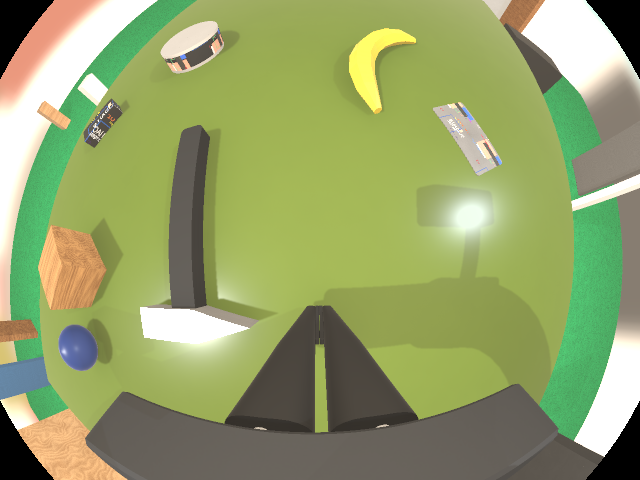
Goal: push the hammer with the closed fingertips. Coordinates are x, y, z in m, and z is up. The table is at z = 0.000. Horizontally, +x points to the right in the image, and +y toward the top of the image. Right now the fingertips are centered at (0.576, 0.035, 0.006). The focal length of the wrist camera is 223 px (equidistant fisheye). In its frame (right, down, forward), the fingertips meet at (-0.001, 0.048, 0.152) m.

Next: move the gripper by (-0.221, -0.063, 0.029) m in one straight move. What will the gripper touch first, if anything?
The hammer

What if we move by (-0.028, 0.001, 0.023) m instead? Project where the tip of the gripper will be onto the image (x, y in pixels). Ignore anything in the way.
(272, 311)
